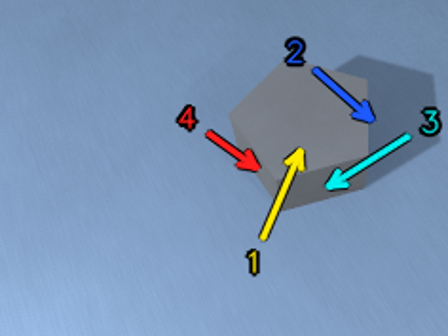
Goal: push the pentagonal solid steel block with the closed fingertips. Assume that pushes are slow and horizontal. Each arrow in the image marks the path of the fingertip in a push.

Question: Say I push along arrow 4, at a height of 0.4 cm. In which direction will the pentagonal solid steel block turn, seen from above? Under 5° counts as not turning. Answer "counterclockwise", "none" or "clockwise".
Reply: counterclockwise

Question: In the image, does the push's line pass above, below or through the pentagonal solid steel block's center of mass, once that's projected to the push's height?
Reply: Below it

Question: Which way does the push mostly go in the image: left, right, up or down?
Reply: right
